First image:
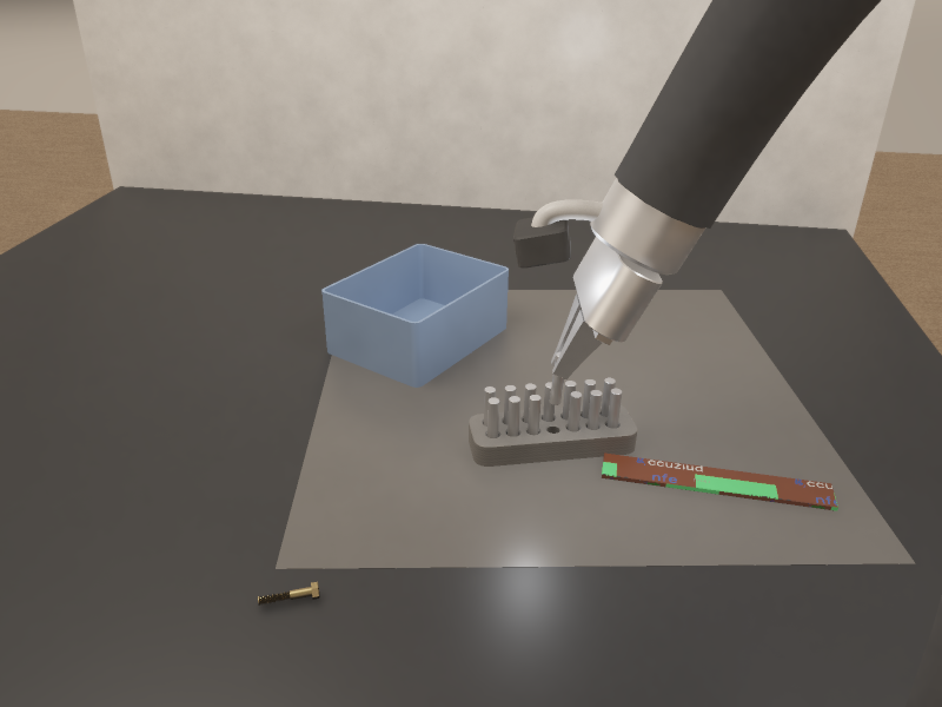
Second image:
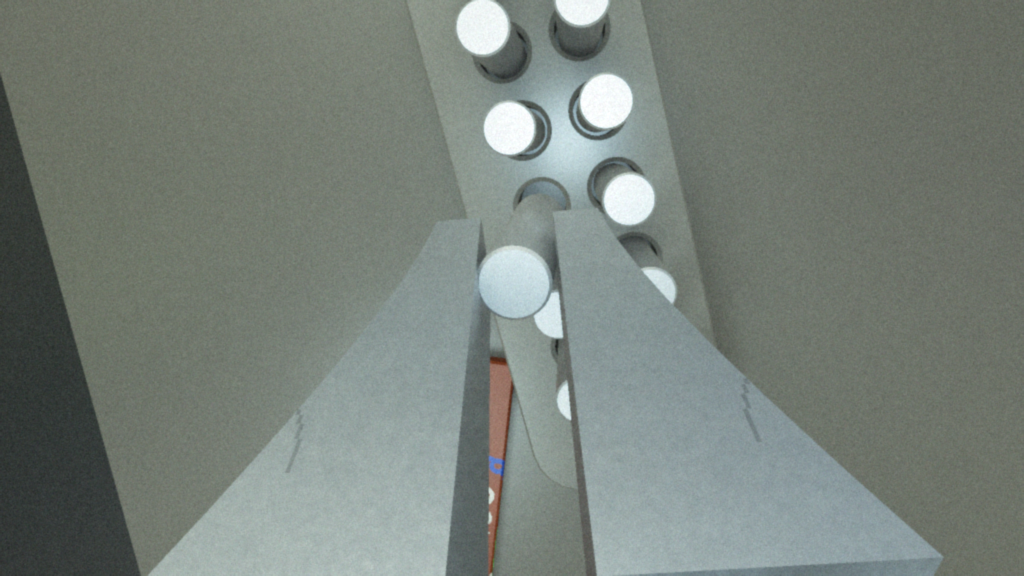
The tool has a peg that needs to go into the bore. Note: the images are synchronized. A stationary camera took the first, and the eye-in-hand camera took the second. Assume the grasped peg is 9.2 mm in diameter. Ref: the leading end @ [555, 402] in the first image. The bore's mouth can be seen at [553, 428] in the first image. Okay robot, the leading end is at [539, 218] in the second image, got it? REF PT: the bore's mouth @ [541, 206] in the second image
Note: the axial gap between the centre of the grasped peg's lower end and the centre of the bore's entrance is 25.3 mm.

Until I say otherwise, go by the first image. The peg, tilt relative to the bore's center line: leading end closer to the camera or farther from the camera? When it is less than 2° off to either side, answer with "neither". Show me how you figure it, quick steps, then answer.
If it were straight, the peg would be seen about 57° from end-on
It's seen about 56° from end-on
Its back end leans 57 - 56 = 1° closer to the camera, so its leading end points farther from the camera
Final answer: neither

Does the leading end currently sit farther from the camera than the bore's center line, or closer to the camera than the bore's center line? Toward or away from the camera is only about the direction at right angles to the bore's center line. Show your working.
Leading end at [555, 402], bore at [553, 428]
Gap along the axis ≈ 25.3 mm
Pushed straight in, it lands at [553, 428]
Its miss has a component of 0.4 px farther from the camera
Scale that way ≈ 0.7 px/mm
Offset = 0.4 / 0.7 = 0.6 mm
Final answer: farther
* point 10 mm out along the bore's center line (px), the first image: [554, 418]
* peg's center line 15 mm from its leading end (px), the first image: [557, 386]
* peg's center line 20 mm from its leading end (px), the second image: [530, 241]
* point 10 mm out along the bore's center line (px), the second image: [539, 211]
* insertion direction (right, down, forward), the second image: [0.09, -0.22, 0.97]
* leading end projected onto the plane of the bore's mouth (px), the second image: [544, 204]

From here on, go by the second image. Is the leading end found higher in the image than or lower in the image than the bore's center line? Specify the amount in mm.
0.3 mm higher

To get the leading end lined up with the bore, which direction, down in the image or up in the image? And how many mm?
0.3 mm down
